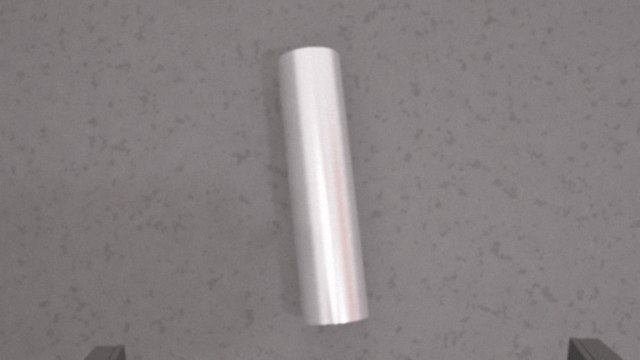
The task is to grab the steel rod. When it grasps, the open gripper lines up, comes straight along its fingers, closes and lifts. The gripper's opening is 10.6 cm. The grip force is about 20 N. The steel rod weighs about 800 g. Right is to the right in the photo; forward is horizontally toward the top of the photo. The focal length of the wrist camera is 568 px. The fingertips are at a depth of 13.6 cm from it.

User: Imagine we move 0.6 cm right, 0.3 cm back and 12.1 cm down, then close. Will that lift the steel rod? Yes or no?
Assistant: No

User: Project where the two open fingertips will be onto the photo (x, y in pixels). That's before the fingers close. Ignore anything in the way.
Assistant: (231, 318) and (467, 314)

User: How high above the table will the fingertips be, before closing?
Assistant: 3.1 cm

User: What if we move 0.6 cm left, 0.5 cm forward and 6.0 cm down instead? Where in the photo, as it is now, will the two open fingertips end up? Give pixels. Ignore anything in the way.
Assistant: (168, 313) and (474, 308)

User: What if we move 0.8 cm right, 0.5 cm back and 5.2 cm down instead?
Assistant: (205, 346) and (526, 341)

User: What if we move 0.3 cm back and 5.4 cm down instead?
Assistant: (181, 337) and (499, 332)

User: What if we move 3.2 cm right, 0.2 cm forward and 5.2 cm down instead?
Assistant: (275, 323) and (597, 318)

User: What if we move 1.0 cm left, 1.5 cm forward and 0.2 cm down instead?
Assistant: (92, 289) and (521, 282)
